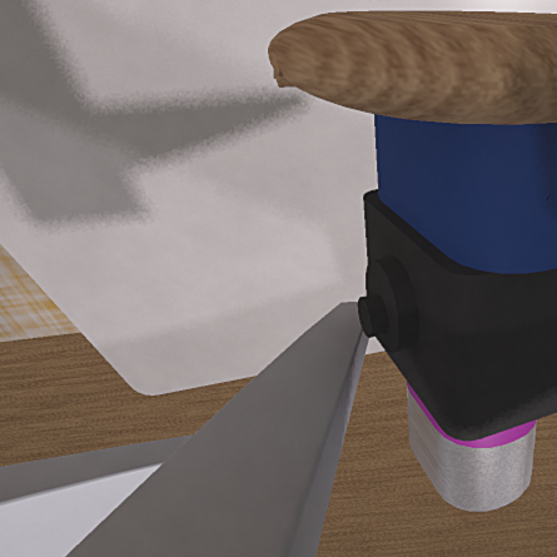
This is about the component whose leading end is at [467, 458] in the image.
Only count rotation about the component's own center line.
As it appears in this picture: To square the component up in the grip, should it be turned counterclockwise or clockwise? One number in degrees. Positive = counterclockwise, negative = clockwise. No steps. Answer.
-28
